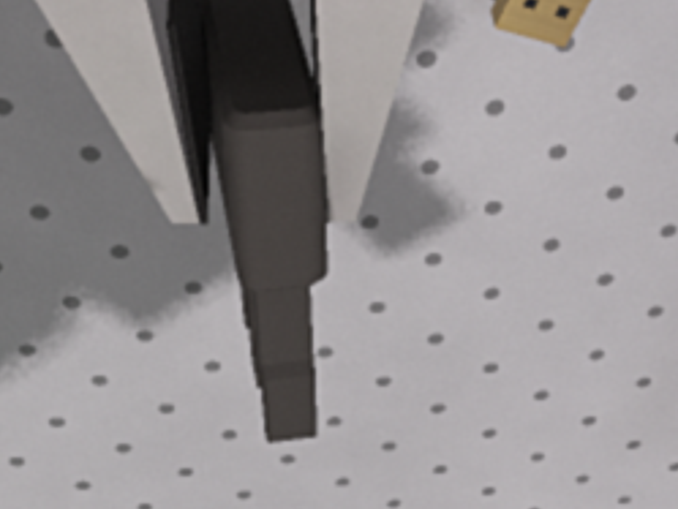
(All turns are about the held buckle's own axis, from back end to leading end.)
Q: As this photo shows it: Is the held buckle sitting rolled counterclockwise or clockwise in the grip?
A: counterclockwise
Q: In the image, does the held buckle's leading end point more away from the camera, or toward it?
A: away
